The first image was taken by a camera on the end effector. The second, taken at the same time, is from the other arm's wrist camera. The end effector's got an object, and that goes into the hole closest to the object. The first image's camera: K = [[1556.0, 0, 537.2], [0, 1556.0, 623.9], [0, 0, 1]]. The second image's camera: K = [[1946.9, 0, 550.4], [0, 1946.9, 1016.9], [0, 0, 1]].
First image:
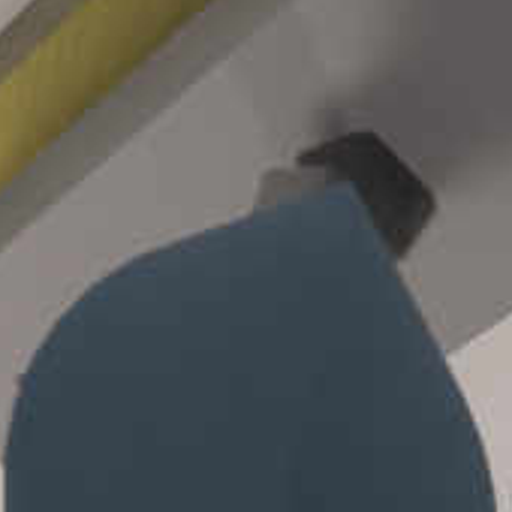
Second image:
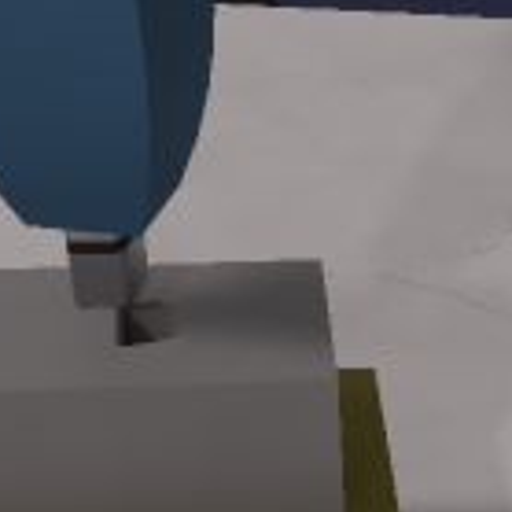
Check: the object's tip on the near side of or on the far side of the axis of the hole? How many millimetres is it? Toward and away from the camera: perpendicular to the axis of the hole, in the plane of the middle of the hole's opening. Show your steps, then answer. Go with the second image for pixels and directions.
The second image: tip at (115, 289), hole at (146, 320)
The first image: tip at (328, 219), hole at (376, 190)
Let g be the gap along the axis, d the offset away from the second image's camera, and s the offset to the right in the second image
s ≈ -2.8 mm
In the second image it looks 3.2 mm out along the axis: 0.91 g + 0.42 d = 3.2
In the first image it looks -2.9 mm across the axis (right is positive): -0.83 d + 0.56 s = -2.9
Solving: g = 2.8 mm, d = 1.6 mm
Answer: 1.6 mm to the far side

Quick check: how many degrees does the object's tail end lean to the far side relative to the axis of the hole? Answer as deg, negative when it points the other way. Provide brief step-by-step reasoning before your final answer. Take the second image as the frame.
If it were straight, the object would be seen about 66° from end-on
It's seen about 66° from end-on
Its tail end leans 66 - 66 = 0°
Answer: 0

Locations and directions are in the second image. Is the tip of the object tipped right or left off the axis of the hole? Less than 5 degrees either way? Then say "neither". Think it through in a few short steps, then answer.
Tip at (115, 289)
20 mm back along its center line: (89, 90)
If it were straight, that would be at (89, 90)
The difference has a component of 0.0 px left
At about 10.44 px/mm, that's 0.0 / 10.44 = 0.0 mm
Its tail end leans asin(0.0 / 20) = 0° that way
Answer: neither

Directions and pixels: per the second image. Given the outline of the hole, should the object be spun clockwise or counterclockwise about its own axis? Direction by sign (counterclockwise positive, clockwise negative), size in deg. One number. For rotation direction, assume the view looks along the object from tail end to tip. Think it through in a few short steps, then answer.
Across its tip, its midline runs from (91, 287) to (139, 292)
Matched to the hole, that would run from (90, 290) to (140, 289)
So it's rolled about 18° clockwise
Answer: 18
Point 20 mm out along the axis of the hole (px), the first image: (345, 356)
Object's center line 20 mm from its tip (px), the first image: (290, 391)
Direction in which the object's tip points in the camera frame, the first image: [0.03, -0.72, 0.69]
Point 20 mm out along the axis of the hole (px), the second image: (123, 125)
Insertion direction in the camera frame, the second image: [-0.03, 0.71, 0.71]
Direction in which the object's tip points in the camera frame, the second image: [-0.03, 0.71, 0.71]
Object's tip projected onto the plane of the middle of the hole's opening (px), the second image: (118, 315)
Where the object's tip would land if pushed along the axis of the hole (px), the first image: (333, 198)
